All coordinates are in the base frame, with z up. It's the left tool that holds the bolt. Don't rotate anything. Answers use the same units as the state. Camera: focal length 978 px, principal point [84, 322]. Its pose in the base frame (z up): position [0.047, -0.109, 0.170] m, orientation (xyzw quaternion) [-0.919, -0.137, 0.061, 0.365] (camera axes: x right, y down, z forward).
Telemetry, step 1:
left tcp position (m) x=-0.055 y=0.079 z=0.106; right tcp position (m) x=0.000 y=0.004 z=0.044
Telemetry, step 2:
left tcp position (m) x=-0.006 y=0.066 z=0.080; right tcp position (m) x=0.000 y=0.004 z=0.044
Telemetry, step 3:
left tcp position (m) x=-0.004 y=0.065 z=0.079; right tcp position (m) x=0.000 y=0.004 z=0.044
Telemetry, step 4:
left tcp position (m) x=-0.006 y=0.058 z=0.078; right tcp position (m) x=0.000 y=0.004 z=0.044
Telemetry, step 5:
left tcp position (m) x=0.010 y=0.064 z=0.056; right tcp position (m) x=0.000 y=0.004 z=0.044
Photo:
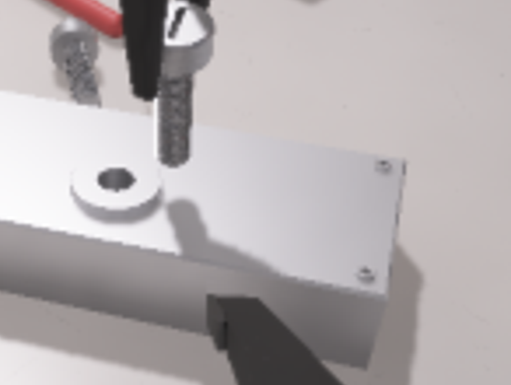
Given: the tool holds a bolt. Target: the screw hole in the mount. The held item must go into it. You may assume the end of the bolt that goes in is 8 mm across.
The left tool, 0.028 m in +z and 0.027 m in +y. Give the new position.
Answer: x=0.010 y=0.091 z=0.084
